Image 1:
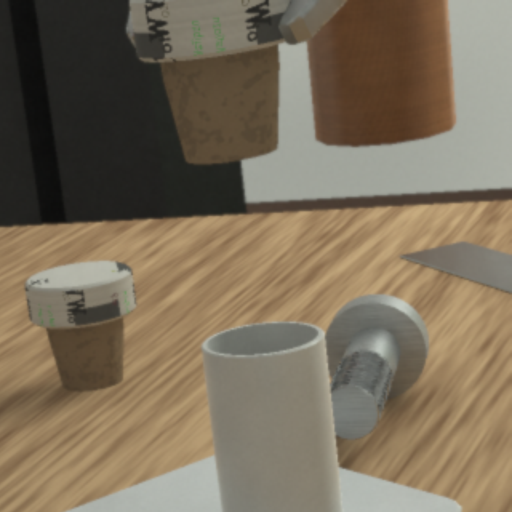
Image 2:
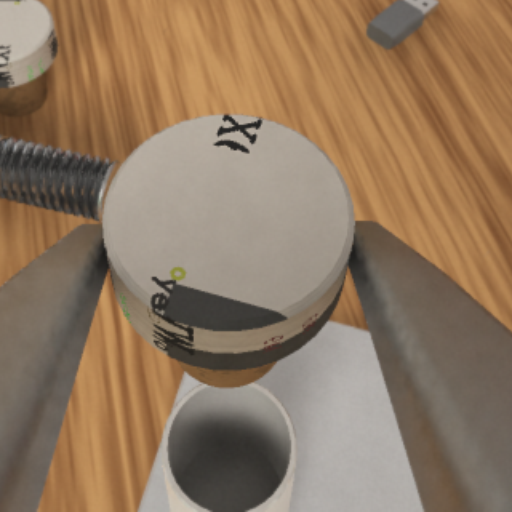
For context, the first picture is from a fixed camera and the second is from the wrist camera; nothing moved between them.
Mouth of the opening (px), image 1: (262, 338)
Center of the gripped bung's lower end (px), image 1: (231, 153)
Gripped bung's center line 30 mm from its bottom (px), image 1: (214, 19)
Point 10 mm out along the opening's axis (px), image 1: (257, 297)
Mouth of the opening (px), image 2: (229, 444)
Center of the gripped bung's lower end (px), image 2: (227, 328)
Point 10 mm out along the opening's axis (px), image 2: (229, 426)
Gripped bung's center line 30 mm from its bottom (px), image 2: (228, 235)
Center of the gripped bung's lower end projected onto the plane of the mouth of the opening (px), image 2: (228, 424)
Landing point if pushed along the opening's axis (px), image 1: (253, 343)

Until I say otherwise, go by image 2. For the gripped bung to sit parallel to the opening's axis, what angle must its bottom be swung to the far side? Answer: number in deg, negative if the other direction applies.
0.0

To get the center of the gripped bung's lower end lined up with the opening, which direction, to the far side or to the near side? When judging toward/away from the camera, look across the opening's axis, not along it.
Near side

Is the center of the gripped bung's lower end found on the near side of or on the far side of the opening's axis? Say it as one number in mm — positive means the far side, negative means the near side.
4
